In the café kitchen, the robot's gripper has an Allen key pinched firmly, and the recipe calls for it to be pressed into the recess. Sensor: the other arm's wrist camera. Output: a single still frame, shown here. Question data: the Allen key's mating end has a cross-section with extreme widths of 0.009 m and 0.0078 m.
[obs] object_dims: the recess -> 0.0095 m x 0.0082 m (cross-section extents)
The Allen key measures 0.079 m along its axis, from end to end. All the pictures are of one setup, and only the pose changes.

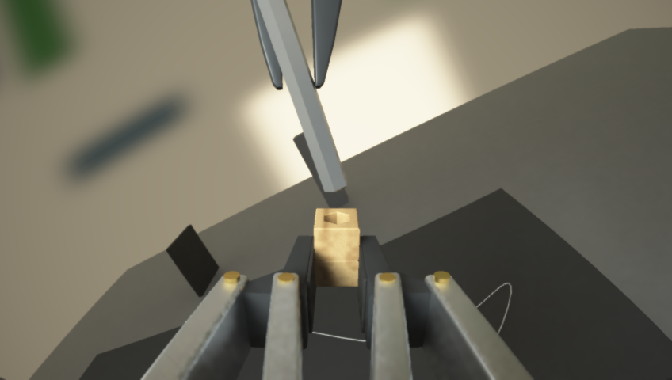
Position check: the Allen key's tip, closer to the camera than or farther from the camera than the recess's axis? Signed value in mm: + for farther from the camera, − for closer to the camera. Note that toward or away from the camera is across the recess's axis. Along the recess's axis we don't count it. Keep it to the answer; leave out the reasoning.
4
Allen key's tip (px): x=336, y=187
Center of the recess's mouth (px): x=336, y=217

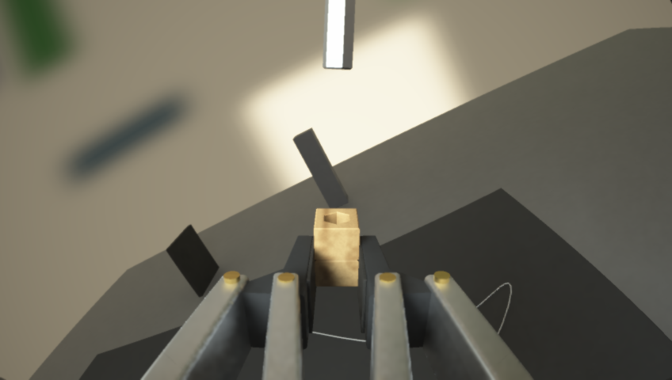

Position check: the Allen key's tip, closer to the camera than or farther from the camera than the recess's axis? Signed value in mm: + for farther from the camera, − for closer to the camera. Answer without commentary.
-4
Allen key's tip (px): x=337, y=69
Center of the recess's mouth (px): x=336, y=217

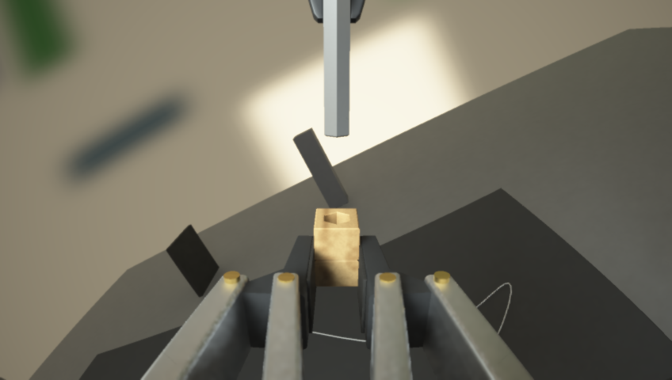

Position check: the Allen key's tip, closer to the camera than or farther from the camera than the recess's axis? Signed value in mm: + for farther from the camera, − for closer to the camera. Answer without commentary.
0
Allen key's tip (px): x=336, y=134
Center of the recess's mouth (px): x=336, y=217

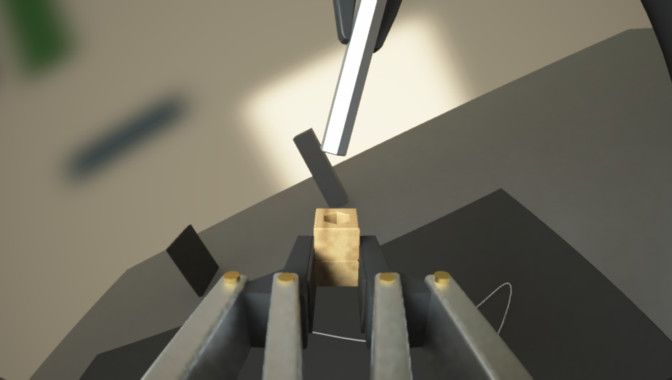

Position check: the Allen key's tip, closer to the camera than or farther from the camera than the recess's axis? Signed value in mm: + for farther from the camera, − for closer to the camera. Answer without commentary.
0
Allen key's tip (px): x=332, y=153
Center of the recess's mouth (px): x=336, y=217

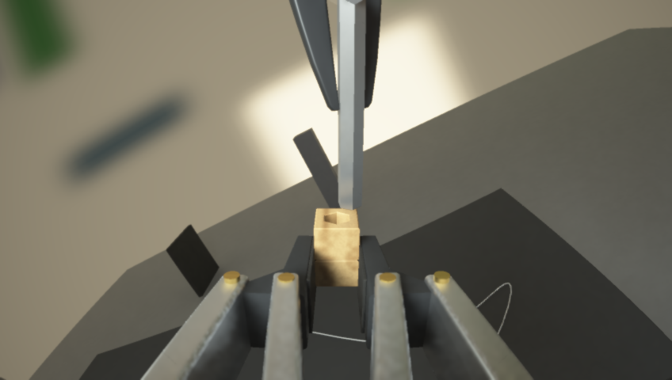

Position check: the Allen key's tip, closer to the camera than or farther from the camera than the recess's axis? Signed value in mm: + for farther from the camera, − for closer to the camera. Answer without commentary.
10
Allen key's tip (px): x=349, y=204
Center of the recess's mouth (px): x=336, y=217

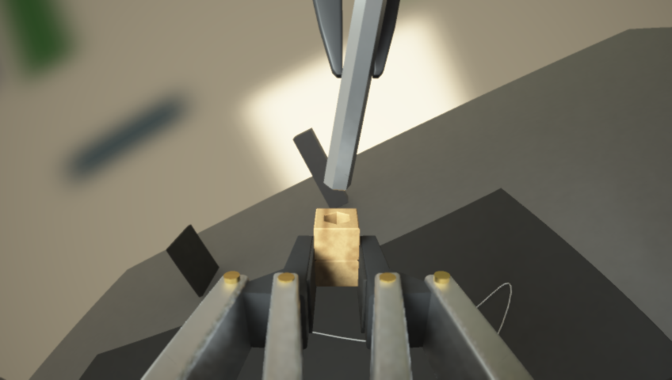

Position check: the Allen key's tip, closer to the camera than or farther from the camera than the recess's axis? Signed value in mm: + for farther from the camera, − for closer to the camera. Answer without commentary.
-1
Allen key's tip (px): x=337, y=185
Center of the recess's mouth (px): x=336, y=217

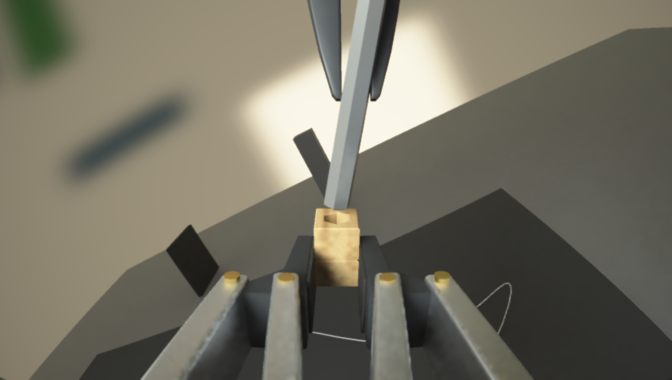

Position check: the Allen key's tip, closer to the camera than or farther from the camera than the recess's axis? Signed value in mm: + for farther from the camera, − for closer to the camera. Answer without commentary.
0
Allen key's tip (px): x=336, y=205
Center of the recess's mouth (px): x=336, y=217

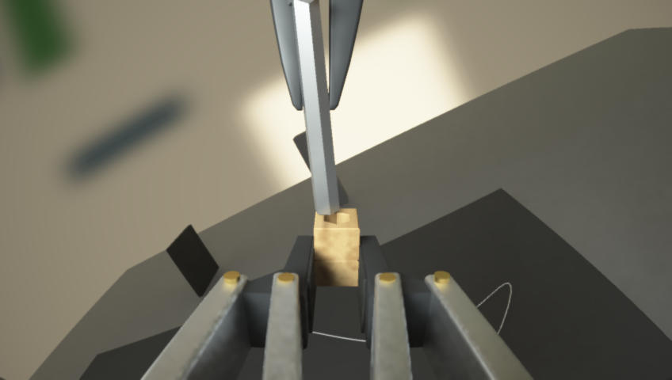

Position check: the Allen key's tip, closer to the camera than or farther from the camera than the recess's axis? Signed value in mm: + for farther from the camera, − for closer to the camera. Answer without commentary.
4
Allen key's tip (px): x=327, y=211
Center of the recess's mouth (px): x=336, y=217
